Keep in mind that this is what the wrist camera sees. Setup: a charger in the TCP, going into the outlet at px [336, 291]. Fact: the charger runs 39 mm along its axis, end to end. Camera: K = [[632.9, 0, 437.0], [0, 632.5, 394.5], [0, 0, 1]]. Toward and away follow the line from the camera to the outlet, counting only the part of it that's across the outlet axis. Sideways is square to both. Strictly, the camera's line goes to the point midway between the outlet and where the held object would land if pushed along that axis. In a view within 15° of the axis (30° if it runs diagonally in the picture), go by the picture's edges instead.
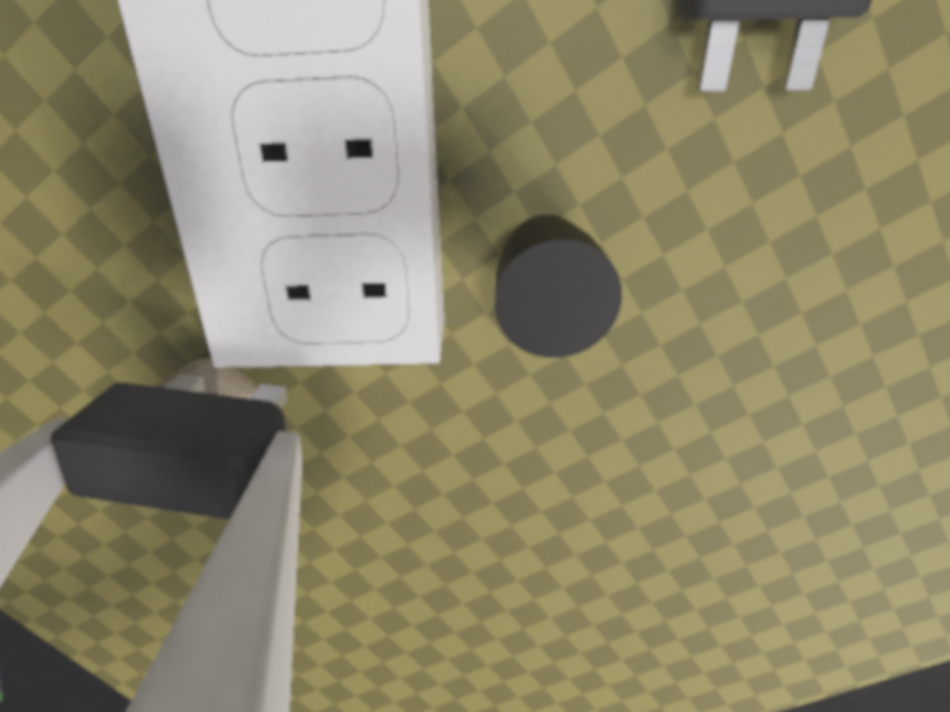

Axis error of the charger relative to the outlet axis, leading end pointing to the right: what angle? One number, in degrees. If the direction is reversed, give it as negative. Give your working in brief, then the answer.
Leading end at [233, 386]
30 mm back along its center line: [171, 454]
If it were straight, that would be at [187, 457]
The difference has a component of 15.6 px to the left
At about 4.88 px/mm, that's 15.6 / 4.88 = 3.2 mm
Its back end leans asin(3.2 / 30) = 6° that way, so its leading end points to the right
=> 6
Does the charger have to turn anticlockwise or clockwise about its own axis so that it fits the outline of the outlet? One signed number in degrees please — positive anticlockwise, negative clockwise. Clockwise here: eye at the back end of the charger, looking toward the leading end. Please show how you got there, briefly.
Across its leading end, its midline runs from [182, 380] to [286, 393]
Matched to the outlet, that would run from [183, 384] to [286, 389]
So it's rolled about 5° clockwise
=> 5
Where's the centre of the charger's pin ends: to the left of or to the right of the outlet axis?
Left
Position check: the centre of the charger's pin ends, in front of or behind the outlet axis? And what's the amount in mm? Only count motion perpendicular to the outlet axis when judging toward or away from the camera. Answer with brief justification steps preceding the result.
Leading end at [233, 386], outlet at [336, 291]
Gap along the axis ≈ 31.6 mm
Pushed straight in, it lands at [268, 333]
Its miss has a component of 70.4 px away from the viewer
Scale that way ≈ 3.03 px/mm
Offset = 70.4 / 3.03 = 23.2 mm
=> Behind, 23.2 mm
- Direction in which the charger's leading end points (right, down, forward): [0.17, -0.49, 0.85]
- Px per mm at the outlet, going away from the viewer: 3.2
